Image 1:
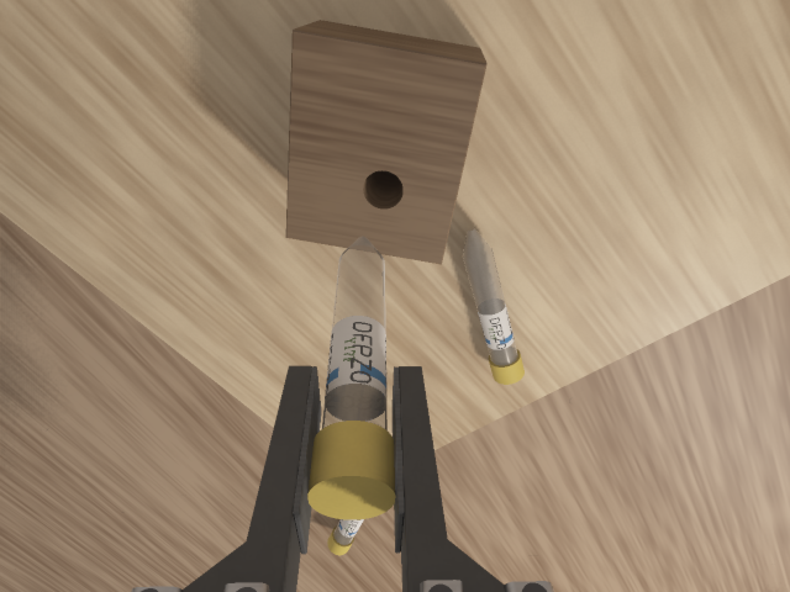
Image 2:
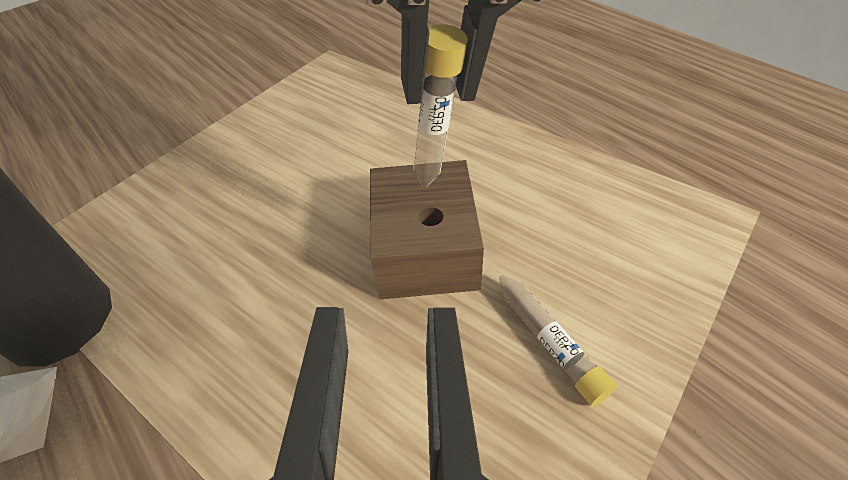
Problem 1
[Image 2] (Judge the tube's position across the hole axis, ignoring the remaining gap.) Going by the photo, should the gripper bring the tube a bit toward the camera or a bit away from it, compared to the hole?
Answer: A bit away from the camera, 6.6 mm.
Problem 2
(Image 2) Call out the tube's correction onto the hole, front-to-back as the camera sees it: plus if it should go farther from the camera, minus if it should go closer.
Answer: +6.6 mm
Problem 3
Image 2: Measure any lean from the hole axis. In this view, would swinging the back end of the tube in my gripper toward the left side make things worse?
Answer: No
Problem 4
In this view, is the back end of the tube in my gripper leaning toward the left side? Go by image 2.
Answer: No
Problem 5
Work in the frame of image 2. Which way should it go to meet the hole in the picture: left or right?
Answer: Right
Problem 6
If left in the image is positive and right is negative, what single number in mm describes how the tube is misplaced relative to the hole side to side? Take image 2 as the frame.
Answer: +2.4 mm
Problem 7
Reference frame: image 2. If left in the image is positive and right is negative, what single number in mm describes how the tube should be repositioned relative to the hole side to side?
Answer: -2.4 mm
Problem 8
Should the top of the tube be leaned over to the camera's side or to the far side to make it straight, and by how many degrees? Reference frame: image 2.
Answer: To the far side, 7 degrees.
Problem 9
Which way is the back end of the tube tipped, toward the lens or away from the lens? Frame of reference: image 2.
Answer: Toward the lens
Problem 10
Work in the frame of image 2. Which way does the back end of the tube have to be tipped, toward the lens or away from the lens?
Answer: Away from the lens
